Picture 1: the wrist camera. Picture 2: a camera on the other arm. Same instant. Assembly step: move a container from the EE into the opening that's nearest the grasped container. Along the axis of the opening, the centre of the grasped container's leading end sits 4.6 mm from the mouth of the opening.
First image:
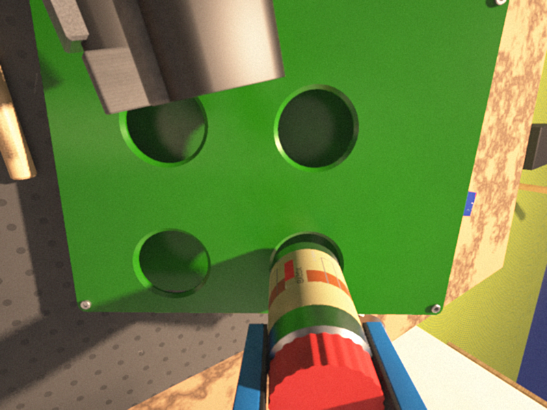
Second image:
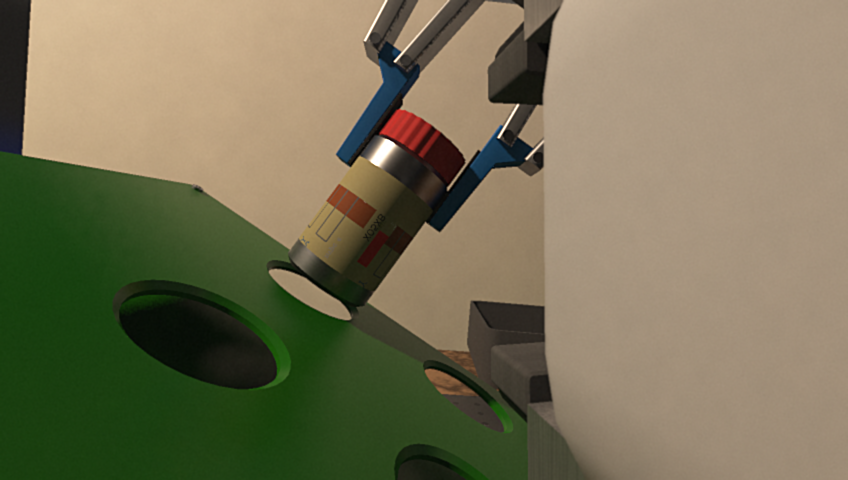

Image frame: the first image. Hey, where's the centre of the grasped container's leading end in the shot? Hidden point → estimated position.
(304,270)

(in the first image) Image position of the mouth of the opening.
(306,266)

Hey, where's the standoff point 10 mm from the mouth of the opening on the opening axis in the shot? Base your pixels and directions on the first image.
(309,275)

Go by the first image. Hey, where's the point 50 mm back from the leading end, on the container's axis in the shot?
(315,344)

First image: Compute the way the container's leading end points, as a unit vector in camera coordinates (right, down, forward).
[0.01, -0.35, 0.94]

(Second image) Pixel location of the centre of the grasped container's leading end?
(324,282)

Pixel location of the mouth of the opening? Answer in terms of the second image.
(314,289)

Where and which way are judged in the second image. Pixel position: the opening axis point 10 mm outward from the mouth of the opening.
(327,268)

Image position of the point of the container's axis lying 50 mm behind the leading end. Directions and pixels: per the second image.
(396,184)

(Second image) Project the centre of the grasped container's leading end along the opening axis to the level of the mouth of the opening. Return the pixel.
(318,291)

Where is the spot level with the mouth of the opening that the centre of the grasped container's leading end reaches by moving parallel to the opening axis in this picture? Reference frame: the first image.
(303,267)

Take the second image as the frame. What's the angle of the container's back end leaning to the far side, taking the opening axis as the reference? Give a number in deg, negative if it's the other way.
5

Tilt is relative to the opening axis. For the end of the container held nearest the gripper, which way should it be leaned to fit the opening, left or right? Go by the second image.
left

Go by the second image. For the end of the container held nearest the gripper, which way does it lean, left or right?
right

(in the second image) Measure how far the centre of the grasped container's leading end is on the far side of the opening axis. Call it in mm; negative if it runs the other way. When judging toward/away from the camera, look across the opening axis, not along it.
-0.2

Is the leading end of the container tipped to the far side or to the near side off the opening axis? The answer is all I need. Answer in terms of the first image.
near side

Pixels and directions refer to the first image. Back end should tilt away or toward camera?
toward
